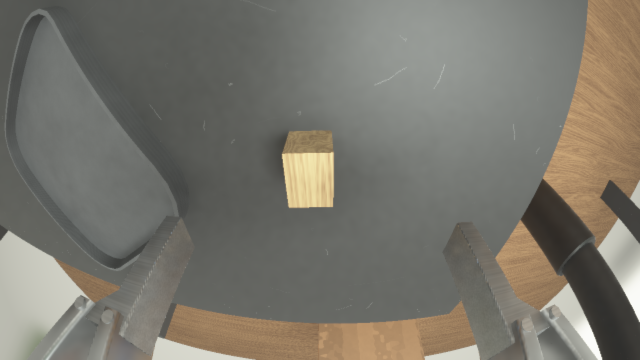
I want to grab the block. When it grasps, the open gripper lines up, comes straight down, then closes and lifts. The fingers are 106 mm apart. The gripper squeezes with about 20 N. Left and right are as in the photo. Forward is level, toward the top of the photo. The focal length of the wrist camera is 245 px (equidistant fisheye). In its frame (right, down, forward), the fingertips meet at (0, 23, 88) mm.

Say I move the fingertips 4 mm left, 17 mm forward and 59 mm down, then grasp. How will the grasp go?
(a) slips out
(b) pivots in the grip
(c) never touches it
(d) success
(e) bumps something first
d

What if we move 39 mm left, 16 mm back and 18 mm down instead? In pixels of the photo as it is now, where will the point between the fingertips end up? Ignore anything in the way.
(238, 233)

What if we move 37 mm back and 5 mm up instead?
(319, 300)

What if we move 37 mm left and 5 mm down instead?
(227, 228)
